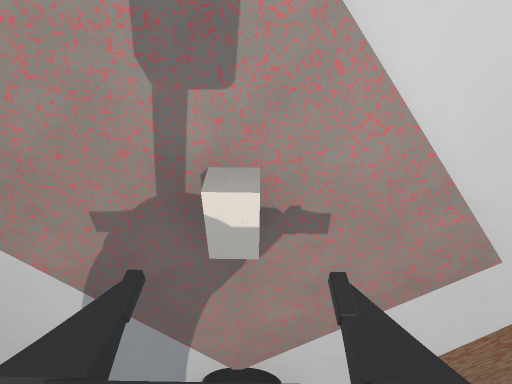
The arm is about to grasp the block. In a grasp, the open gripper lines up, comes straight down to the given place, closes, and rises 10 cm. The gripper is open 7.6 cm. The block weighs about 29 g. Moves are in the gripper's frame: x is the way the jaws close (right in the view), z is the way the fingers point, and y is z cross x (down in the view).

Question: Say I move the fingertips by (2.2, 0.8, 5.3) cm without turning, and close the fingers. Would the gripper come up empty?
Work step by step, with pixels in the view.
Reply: Open fingertips: (216, 209) and (348, 210)
Their height above the table: 0.8 cm
Way in: a finger hits the block at (210, 224).
Answer: Yes.

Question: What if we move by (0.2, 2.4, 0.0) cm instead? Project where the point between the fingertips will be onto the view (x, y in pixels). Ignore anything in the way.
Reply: (243, 309)

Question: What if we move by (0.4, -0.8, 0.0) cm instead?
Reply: (244, 262)
